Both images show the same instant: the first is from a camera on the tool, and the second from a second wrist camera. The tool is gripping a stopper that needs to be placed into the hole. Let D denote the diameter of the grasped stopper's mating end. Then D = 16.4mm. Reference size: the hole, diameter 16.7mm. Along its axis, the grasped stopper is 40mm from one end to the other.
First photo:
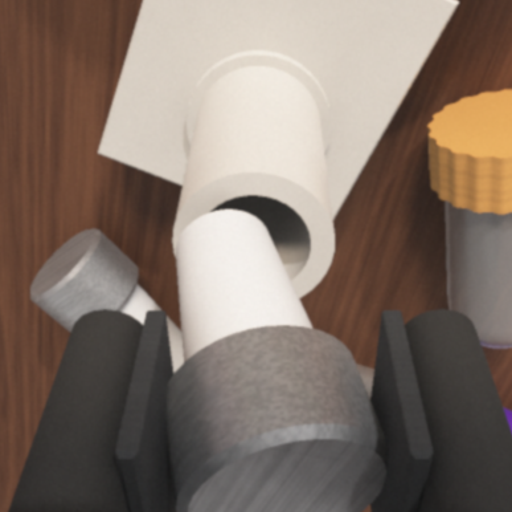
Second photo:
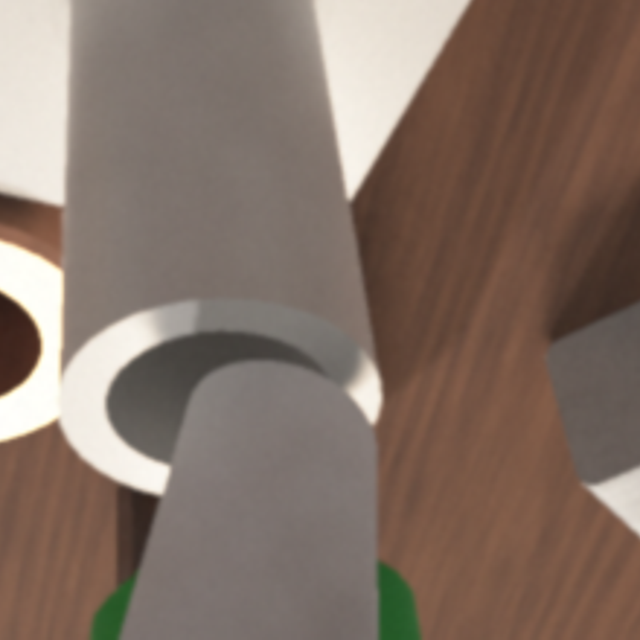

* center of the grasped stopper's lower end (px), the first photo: [223, 248]
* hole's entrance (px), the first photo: [254, 246]
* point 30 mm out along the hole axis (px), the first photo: [248, 395]
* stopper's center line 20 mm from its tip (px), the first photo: [250, 352]
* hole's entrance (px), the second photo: [218, 404]
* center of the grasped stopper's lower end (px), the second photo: [280, 430]
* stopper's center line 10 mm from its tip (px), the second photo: [262, 565]
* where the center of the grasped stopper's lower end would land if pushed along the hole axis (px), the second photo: [278, 406]
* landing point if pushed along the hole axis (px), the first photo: [224, 241]
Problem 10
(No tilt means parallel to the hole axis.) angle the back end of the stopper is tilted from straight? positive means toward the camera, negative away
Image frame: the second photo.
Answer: +7°
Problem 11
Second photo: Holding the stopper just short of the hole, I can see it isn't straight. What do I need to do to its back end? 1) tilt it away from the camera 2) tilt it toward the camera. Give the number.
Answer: 1
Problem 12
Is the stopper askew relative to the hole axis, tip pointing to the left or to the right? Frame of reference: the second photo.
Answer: right
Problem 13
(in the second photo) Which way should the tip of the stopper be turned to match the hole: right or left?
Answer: Left
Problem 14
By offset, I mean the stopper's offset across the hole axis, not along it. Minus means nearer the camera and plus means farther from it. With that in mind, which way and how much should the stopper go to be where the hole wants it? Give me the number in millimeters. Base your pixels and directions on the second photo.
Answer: -0.7 mm
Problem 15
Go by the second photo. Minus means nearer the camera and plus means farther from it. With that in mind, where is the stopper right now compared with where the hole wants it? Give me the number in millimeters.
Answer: +0.7 mm
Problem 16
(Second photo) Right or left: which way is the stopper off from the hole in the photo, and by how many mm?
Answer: Right, 4.3 mm
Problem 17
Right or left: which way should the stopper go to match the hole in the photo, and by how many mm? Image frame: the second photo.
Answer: Left, 4.3 mm
